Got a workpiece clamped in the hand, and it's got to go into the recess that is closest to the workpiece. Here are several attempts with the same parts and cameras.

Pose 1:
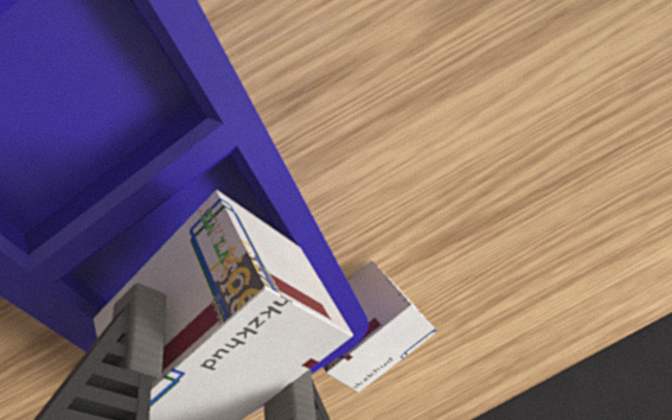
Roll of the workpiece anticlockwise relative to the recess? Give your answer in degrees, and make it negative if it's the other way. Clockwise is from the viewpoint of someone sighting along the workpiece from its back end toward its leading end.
16

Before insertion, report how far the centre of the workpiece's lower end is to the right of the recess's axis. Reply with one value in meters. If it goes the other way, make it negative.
0.0010

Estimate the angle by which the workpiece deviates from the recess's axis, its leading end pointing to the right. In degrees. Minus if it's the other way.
4

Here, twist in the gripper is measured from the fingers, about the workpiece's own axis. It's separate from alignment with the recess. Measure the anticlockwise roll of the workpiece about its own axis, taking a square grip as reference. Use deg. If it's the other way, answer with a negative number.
-9

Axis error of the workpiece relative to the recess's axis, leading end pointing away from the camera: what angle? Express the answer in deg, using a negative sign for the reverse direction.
-3
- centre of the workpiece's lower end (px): (198, 282)
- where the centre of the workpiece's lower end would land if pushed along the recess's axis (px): (186, 259)
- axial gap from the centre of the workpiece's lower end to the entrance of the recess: 0.0086 m

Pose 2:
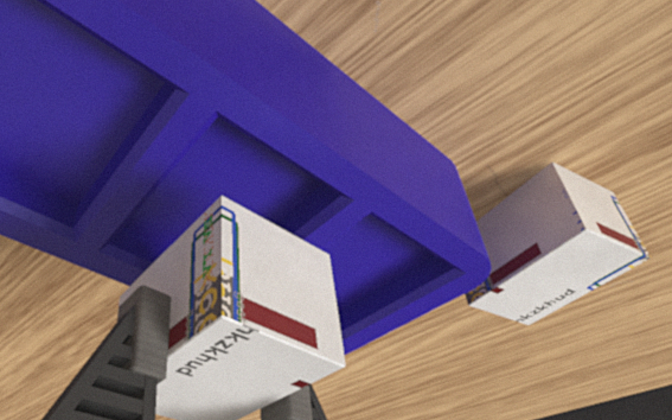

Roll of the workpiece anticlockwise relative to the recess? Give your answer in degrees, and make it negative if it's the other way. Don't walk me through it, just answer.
0

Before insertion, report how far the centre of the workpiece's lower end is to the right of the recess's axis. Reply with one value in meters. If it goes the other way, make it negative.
0.0000

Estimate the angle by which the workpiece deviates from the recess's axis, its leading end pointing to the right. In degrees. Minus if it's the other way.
0

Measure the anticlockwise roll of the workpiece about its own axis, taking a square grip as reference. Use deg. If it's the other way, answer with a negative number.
0

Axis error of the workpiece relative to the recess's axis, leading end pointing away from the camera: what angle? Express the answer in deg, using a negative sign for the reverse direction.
0
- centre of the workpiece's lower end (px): (218, 276)
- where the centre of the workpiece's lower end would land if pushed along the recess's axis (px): (218, 227)
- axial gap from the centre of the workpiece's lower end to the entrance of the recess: 0.0151 m

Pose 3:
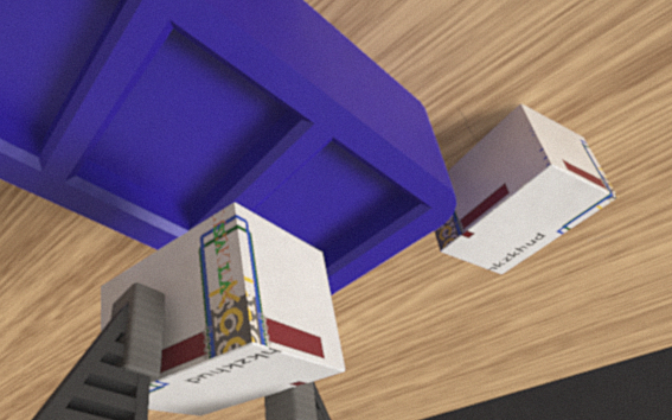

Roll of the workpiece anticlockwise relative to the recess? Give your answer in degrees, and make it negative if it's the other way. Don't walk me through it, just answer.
-10

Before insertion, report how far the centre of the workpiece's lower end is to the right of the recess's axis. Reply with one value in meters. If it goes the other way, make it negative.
0.0072

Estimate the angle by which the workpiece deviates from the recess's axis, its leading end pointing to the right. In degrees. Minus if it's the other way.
-6

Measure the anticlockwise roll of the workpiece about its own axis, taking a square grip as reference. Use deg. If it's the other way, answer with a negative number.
-10

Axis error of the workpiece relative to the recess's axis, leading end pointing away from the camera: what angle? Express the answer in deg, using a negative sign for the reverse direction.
-10
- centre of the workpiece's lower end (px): (209, 268)
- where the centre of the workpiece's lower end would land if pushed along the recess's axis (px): (210, 173)
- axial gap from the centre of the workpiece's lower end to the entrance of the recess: 0.0311 m
